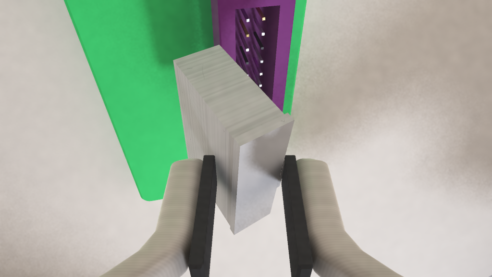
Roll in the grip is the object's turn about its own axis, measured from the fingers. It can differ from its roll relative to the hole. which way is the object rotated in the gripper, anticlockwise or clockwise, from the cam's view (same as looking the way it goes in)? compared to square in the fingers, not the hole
clockwise

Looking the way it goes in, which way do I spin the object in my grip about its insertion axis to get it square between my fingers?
Counterclockwise

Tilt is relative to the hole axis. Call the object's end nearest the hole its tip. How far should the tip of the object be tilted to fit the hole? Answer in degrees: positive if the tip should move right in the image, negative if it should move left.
+18°

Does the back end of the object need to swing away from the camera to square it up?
No

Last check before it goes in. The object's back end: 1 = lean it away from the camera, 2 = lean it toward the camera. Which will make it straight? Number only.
2

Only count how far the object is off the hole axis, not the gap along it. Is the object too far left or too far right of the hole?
left
